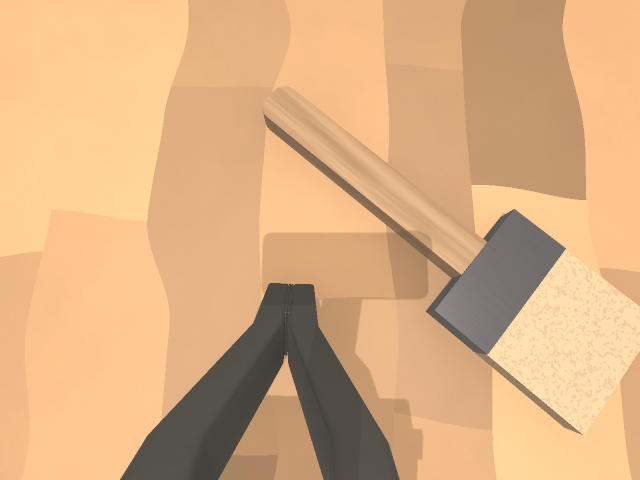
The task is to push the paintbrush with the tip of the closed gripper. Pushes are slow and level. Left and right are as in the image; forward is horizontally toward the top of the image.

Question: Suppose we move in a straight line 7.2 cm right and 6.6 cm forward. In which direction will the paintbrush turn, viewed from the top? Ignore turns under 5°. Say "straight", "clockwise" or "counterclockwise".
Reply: clockwise
